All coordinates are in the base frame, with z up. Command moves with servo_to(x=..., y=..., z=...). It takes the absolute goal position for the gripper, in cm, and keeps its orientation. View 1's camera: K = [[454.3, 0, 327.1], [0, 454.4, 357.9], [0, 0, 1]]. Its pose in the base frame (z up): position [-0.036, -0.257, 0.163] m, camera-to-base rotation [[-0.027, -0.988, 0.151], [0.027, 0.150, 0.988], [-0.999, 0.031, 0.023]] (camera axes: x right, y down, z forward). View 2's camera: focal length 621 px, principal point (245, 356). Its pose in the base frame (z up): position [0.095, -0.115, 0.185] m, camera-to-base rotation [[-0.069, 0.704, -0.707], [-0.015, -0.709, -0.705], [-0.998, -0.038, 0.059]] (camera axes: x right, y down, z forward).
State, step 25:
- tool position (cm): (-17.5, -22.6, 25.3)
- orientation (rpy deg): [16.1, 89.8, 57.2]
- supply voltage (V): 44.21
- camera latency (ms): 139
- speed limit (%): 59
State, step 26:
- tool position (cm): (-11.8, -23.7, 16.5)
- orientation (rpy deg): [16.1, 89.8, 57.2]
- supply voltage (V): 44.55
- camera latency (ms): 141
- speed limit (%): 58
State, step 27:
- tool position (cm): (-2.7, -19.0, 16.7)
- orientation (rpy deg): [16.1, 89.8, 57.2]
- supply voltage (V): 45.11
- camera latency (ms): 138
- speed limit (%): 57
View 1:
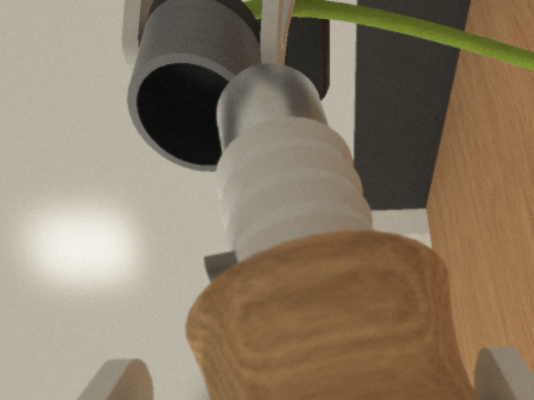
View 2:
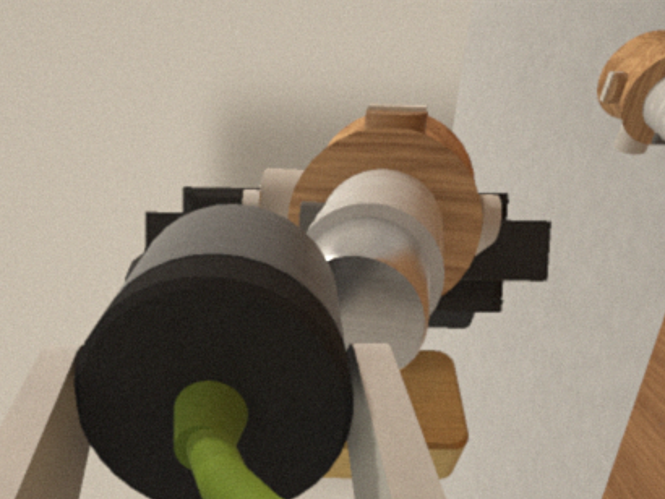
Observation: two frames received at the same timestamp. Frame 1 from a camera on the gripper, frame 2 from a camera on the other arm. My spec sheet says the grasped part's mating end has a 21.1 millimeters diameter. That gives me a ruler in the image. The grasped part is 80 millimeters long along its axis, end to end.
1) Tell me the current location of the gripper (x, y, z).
(-2.7, -19.0, 16.7)
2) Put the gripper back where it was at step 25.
servo_to(x=-17.5, y=-22.6, z=25.3)
